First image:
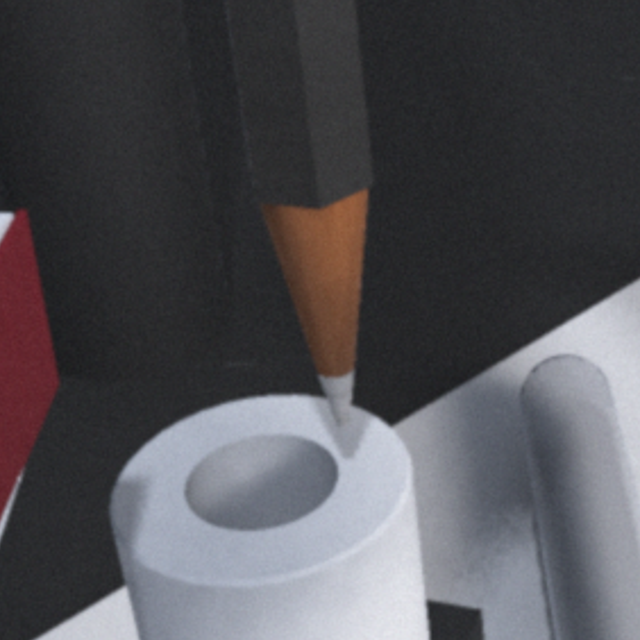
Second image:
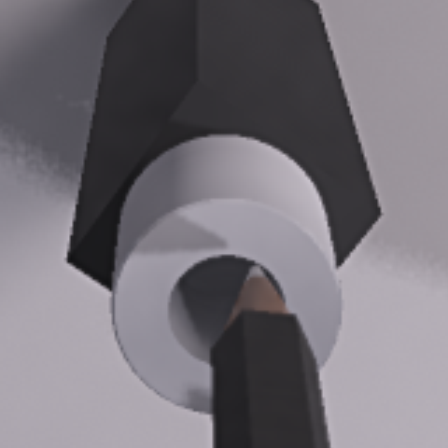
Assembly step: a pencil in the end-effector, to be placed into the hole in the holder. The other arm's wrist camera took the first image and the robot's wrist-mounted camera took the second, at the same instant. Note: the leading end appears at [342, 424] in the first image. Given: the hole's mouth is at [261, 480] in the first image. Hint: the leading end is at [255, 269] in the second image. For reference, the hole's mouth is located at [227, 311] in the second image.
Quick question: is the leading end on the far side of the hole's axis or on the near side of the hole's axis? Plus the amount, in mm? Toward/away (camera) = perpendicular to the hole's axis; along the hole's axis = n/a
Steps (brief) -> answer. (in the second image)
The second image: leading end at [255, 269], hole at [227, 311]
The first image: leading end at [342, 424], hole at [261, 480]
Let g be the gap along the axis, d the offset away from the second image's camera, and s the offset to the right in the second image
s ≈ 3.6 mm
In the second image it looks -4.5 mm out along the axis: 0.37 g + 0.93 d - 0.02 s = -4.5
In the first image it looks 3.5 mm out along the axis: 0.79 g - 0.11 d - 0.6 s = 3.5
Solving: g = 6.2 mm, d = -7.2 mm
Answer: 7.2 mm to the near side

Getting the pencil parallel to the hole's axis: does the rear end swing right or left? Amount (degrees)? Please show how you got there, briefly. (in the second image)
Leading end at [255, 269]
30 mm back along its center line: [265, 378]
If it were straight, that would be at [265, 378]
The difference has a component of 0.0 px right
At about 10.38 px/mm, that's 0.0 / 10.38 = 0.0 mm
Its rear end leans asin(0.0 / 30) = 0° that way
Answer: 0°
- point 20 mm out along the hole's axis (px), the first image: [230, 292]
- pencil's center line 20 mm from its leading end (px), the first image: [317, 225]
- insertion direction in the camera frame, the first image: [0.05, 0.85, 0.53]
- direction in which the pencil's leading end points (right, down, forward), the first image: [0.05, 0.85, 0.53]
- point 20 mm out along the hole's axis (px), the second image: [230, 381]
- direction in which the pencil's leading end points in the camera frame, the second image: [-0.04, -0.48, 0.88]
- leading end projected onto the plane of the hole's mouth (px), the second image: [253, 250]
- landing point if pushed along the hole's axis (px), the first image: [349, 479]
